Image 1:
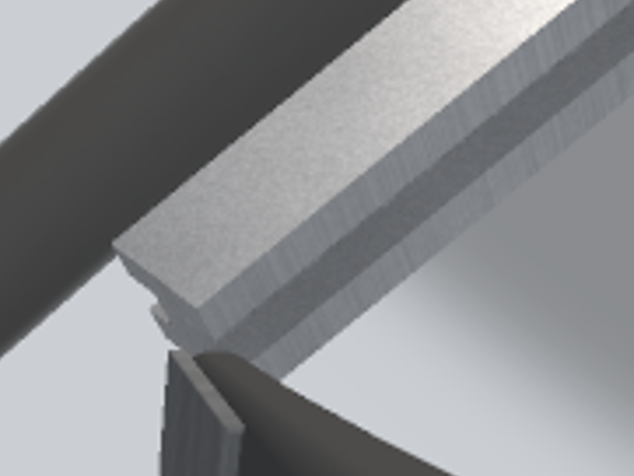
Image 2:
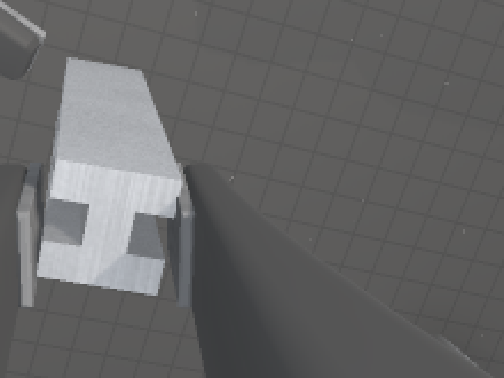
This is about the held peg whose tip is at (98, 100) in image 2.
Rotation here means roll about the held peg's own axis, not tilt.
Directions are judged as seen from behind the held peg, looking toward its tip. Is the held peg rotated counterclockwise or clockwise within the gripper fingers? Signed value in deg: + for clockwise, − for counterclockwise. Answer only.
10
